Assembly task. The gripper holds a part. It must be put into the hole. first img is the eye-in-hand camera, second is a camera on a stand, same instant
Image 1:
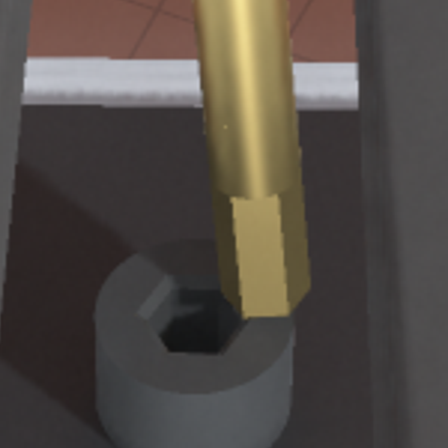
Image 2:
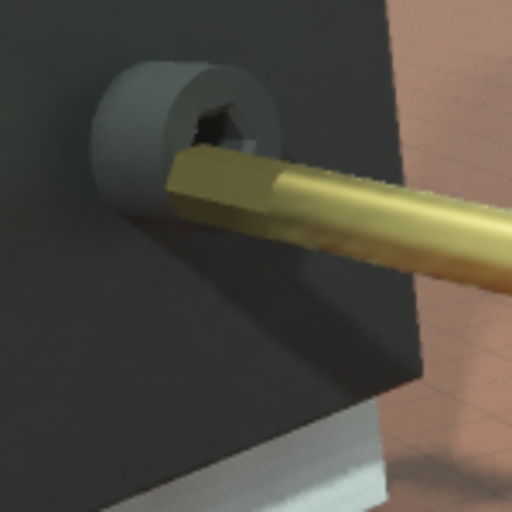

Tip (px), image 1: [266, 294]
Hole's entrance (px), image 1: [194, 314]
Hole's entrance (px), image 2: [222, 149]
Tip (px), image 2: [186, 179]
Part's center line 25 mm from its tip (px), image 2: [462, 242]
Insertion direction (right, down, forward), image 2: [-0.71, -0.10, 0.69]
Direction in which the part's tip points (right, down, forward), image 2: [-0.78, -0.20, 0.59]
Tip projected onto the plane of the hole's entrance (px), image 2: [181, 179]
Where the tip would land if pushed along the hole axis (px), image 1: [266, 299]

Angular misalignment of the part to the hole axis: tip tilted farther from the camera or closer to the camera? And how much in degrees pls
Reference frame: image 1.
Closer, 8°

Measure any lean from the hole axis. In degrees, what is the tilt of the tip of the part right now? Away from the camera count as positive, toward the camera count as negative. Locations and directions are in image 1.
-8°

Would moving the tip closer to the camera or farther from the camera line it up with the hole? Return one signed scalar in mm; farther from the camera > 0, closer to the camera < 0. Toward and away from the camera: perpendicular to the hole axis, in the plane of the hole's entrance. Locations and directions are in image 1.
-1

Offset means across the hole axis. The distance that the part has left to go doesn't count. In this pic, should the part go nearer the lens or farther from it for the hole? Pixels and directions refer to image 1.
Nearer

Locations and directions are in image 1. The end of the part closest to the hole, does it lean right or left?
It leans right.

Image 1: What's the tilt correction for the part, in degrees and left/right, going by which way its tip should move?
5° left

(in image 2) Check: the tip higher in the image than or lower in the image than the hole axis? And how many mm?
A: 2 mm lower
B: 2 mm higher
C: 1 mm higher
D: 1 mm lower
A

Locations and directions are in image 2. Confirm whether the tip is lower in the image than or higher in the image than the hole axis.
Lower
